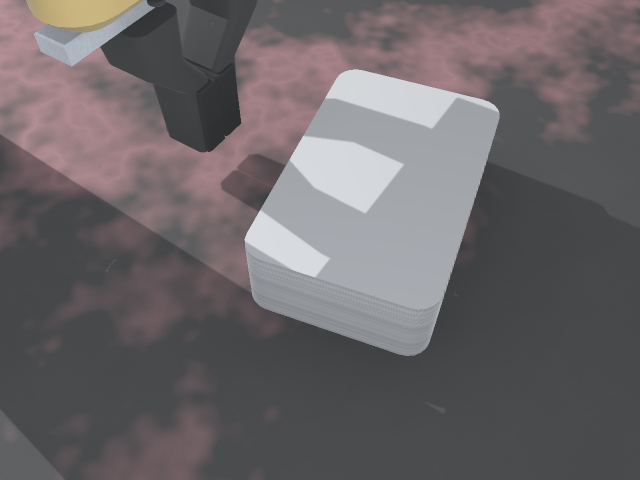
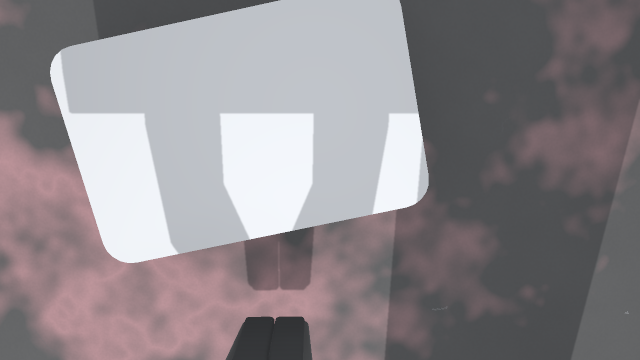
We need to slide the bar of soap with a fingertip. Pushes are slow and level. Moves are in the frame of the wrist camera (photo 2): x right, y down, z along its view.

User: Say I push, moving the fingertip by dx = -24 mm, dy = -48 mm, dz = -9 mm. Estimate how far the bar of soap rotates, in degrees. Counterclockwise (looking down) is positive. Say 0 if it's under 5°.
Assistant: -24

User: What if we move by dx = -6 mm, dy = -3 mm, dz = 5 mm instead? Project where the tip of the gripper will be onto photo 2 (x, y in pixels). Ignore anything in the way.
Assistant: (259, 329)

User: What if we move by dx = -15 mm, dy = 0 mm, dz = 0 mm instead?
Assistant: (228, 345)
